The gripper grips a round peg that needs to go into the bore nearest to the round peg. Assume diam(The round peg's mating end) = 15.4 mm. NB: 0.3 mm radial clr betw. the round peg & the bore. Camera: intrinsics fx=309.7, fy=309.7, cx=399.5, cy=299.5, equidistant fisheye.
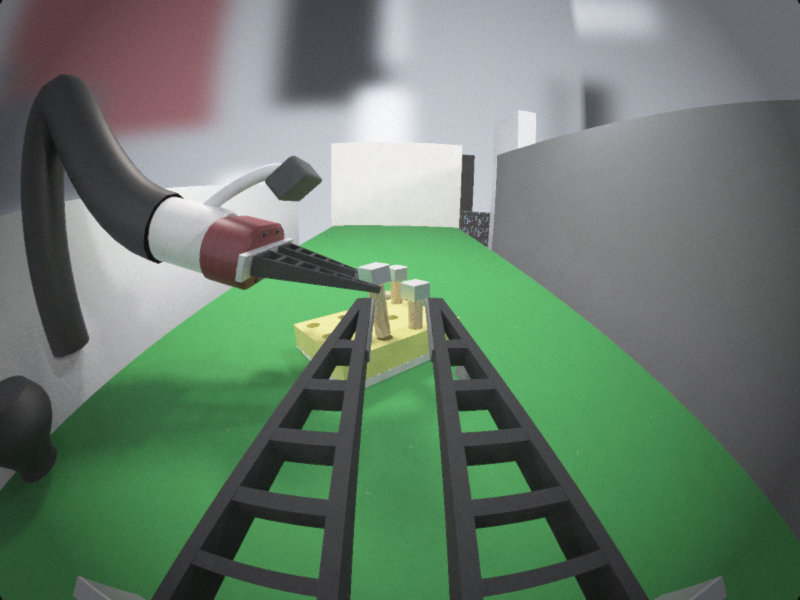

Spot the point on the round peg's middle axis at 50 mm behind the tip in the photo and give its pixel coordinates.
[376, 286]
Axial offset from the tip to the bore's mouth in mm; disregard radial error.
1 mm
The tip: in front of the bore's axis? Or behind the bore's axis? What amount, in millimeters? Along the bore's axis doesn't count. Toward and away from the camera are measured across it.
Unclear from this view: probably between 5 mm in front and 6 mm behind. A closer look or another angle would help.
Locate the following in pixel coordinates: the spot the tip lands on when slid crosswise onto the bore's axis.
[385, 336]
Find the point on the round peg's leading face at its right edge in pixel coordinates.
[389, 334]
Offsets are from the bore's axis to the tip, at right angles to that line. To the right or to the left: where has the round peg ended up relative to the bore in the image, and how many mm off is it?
To the left, 2 mm
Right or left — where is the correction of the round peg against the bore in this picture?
Right
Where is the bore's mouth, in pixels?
[385, 337]
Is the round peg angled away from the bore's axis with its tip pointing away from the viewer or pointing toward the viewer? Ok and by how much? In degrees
away, 2 deg
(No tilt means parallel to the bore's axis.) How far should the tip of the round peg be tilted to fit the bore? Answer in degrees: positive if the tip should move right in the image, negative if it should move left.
-5°
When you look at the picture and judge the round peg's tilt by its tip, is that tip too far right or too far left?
The tip is too far right.
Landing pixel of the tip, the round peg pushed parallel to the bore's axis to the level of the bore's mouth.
[383, 336]
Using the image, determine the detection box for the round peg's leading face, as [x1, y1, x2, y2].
[376, 332, 389, 338]
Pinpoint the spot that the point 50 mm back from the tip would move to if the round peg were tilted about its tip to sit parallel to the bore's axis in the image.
[380, 285]
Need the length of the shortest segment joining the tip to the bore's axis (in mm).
4 mm
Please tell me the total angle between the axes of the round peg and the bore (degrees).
5 deg
